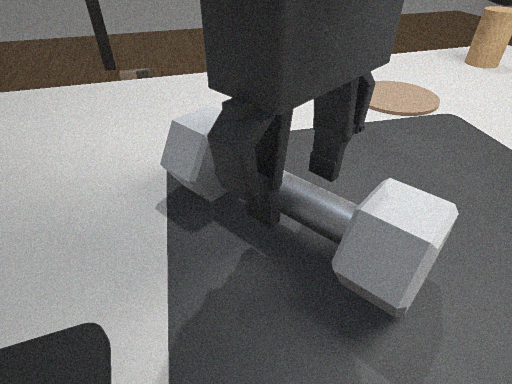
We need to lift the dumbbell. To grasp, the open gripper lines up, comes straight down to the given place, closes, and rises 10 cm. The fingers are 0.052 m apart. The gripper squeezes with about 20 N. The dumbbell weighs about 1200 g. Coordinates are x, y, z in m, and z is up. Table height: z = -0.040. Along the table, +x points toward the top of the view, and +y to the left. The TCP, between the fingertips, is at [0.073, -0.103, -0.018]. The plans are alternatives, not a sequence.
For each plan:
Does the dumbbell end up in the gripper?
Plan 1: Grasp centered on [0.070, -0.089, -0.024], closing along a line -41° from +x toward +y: Yes.
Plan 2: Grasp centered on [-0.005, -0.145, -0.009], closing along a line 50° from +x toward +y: No.
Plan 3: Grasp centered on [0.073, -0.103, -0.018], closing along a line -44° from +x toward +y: Yes.
